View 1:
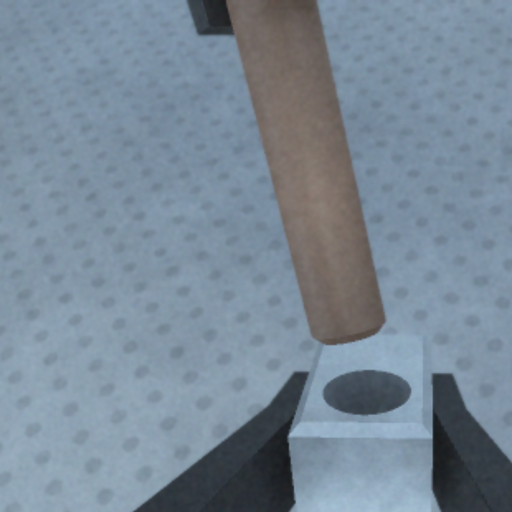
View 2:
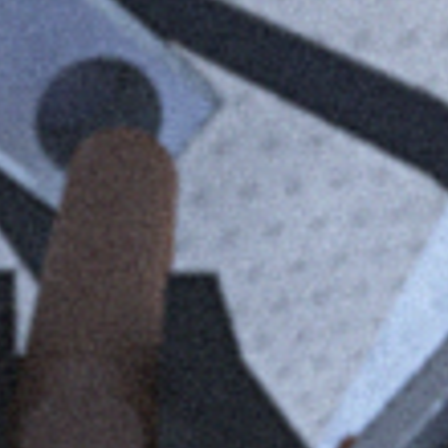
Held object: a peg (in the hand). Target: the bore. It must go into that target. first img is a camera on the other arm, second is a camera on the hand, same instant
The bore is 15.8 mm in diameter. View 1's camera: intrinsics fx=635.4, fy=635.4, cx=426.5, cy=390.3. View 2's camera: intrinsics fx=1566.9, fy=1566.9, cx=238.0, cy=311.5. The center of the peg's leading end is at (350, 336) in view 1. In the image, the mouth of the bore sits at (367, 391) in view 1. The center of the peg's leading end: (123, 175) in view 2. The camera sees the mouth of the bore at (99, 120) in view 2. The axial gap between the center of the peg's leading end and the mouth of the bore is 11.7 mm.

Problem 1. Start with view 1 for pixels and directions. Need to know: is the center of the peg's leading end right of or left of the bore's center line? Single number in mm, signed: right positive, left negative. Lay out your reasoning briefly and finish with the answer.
Tip at (350, 336), bore at (367, 391)
Gap along the axis ≈ 11.7 mm
Pushed straight in, it lands at (353, 396)
Its miss has a component of 13.5 px left
Scale that way ≈ 5.67 px/mm
Offset = 13.5 / 5.67 = 2.4 mm
Answer: -2.4
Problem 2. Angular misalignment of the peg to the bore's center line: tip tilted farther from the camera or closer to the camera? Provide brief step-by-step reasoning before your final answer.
If it were straight, the peg would be seen about 64° from end-on
It's seen about 79° from end-on
Its tail end leans 79 - 64 = 15° farther from the camera, so its tip points closer to the camera
Answer: closer
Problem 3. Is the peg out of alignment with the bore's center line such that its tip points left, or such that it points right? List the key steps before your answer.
Tip at (350, 336)
30 mm back along its center line: (306, 147)
If it were straight, that would be at (341, 146)
The difference has a component of 37.1 px left
At about 6.85 px/mm, that's 37.1 / 6.85 = 5.4 mm
Its tail end leans asin(5.4 / 30) = 10° that way, so its tip points right
Answer: right
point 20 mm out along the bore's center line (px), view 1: (363, 285)
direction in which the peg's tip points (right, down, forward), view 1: [0.19, 0.93, 0.30]
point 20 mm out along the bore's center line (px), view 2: (142, 175)
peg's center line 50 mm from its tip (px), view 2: (91, 382)
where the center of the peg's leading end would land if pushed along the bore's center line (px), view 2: (99, 143)
